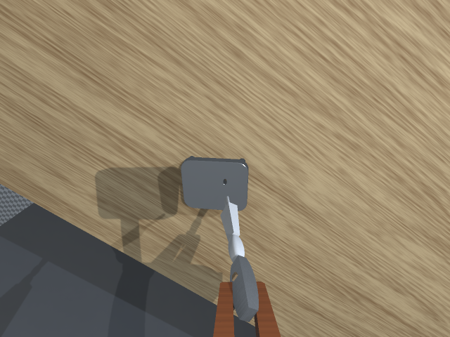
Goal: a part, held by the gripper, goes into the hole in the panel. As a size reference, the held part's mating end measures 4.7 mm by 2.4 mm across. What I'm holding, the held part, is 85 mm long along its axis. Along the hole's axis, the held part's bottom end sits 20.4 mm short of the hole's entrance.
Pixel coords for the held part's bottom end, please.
(226, 198)
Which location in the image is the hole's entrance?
(225, 181)
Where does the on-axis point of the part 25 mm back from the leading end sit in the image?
(230, 219)
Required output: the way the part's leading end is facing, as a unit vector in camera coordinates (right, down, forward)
[-0.09, -0.38, 0.92]
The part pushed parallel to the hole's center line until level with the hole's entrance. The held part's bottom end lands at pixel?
(229, 183)
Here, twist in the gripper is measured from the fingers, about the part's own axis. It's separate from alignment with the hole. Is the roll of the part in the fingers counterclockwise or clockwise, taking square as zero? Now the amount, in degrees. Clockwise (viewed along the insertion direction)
Unclear from this view: somewhere between 57 degrees clockwise and 13 degrees clockwise. A closer look or another angle would help.
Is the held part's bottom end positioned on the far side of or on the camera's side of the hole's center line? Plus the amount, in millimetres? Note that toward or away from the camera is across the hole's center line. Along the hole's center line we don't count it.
0.6 mm to the far side
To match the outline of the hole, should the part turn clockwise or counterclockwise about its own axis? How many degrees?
Unclear from this view: somewhere between 3 degrees counterclockwise and 48 degrees counterclockwise. A closer look or another angle would help.
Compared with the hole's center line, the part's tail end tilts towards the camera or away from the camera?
towards
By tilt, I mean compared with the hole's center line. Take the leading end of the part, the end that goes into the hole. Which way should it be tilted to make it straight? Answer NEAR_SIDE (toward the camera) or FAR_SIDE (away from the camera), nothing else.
NEAR_SIDE
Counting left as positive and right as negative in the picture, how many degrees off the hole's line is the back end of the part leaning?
-11°
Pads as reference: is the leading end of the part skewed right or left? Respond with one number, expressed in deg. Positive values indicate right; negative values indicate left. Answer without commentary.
-5
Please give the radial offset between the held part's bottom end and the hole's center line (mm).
3.8
